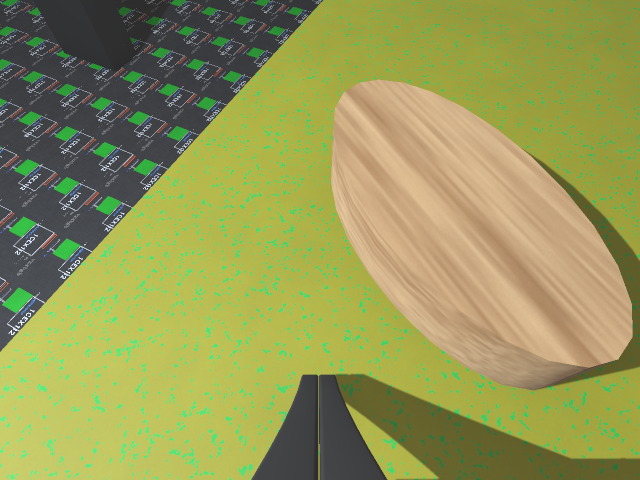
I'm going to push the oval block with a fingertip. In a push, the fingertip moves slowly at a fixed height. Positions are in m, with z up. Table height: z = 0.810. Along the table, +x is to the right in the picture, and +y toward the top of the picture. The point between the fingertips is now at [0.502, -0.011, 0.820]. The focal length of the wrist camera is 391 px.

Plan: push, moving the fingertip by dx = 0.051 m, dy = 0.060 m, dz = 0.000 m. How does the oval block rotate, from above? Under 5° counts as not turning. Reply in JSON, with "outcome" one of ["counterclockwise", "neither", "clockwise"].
{"outcome": "neither"}
